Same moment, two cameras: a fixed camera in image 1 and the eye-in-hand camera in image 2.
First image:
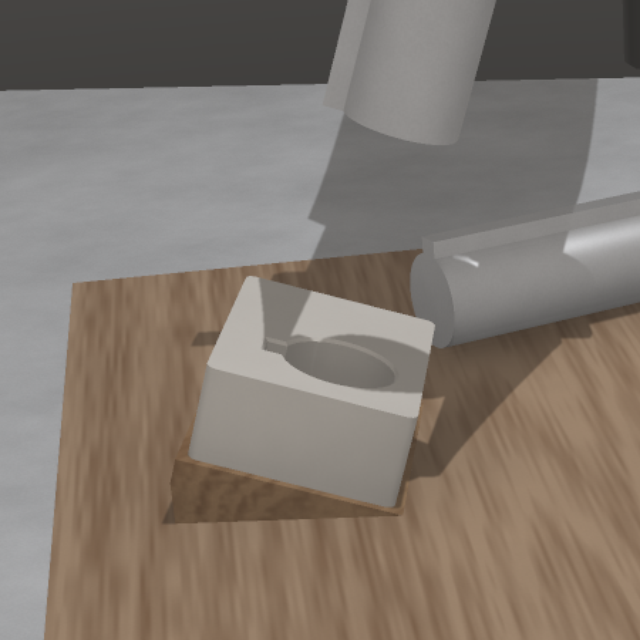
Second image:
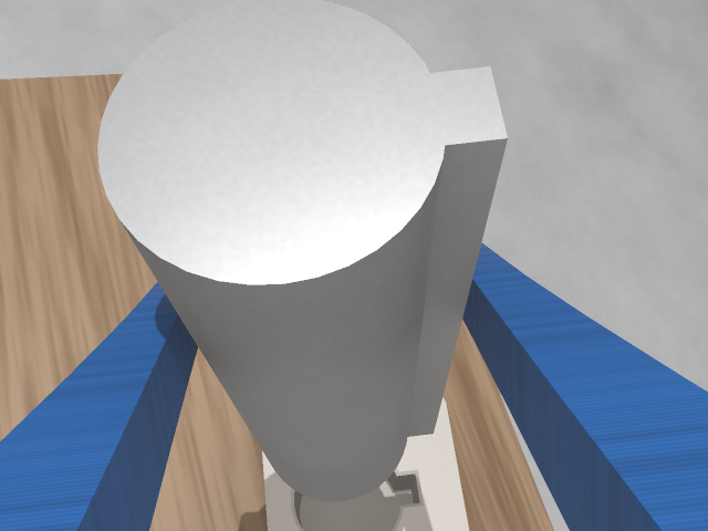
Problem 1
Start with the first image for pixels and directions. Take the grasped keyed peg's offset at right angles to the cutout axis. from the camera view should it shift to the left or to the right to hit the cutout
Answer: to the left
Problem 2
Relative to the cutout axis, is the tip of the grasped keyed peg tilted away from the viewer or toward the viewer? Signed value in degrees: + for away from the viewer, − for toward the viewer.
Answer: -0.8
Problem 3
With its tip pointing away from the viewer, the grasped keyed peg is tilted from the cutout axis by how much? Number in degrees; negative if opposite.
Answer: -0.8
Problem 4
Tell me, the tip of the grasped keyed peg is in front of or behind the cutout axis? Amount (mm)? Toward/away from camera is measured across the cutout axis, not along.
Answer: 2 mm in front
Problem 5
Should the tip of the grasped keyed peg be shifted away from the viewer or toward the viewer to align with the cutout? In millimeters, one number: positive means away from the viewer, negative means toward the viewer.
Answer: 2
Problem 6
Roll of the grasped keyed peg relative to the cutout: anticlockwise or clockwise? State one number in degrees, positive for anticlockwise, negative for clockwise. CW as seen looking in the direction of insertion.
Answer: -0.6
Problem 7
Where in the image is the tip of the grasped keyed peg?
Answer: (400, 123)
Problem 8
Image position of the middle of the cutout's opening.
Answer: (340, 362)
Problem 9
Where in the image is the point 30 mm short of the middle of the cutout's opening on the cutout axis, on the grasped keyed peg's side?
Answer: (362, 268)
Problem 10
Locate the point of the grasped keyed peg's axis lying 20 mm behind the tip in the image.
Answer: (418, 54)
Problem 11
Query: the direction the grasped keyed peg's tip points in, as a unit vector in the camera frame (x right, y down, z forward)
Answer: [-0.27, 0.88, 0.40]
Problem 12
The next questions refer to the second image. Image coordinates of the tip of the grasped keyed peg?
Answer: (335, 426)
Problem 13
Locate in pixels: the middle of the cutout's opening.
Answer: (347, 496)
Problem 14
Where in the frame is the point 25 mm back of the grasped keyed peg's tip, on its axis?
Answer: (328, 395)
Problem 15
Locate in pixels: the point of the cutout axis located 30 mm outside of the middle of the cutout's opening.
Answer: (345, 476)
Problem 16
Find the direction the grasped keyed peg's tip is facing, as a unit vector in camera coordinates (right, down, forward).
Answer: [0.03, 0.44, 0.90]
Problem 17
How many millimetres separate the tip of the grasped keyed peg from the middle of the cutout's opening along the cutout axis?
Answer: 75 mm
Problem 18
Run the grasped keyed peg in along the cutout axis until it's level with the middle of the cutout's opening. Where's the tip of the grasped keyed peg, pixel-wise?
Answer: (343, 489)
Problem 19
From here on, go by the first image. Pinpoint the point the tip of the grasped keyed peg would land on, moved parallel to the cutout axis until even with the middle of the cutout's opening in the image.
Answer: (342, 365)
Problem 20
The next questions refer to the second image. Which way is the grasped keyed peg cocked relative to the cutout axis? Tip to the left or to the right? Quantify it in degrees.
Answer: 1.0° right
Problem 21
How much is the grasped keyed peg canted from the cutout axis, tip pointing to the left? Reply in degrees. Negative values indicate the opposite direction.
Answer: -1.0
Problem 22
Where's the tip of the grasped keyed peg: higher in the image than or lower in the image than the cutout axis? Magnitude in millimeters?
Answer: 2 mm higher
